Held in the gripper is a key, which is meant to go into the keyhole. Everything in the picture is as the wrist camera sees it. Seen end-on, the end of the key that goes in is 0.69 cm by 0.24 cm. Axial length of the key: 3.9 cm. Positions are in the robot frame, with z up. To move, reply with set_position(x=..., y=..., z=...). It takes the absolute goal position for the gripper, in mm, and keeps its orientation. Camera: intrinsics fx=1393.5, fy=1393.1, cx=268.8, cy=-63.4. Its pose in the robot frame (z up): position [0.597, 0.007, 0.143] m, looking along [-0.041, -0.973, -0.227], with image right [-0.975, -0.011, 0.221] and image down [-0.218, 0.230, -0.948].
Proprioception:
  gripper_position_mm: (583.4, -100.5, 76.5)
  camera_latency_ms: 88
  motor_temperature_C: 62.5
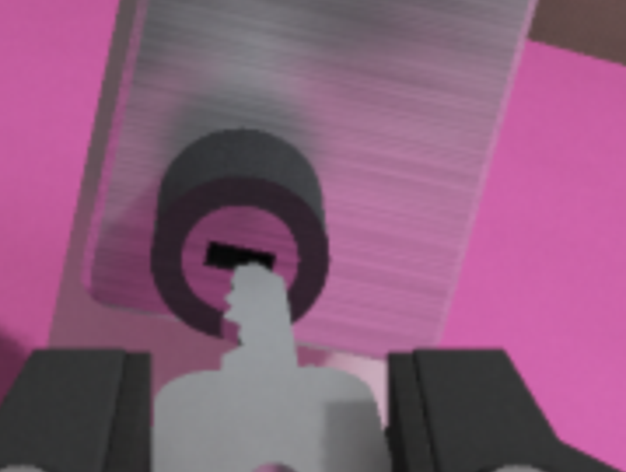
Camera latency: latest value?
88 ms

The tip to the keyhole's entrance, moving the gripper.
set_position(x=583.9, y=-109.0, z=73.8)
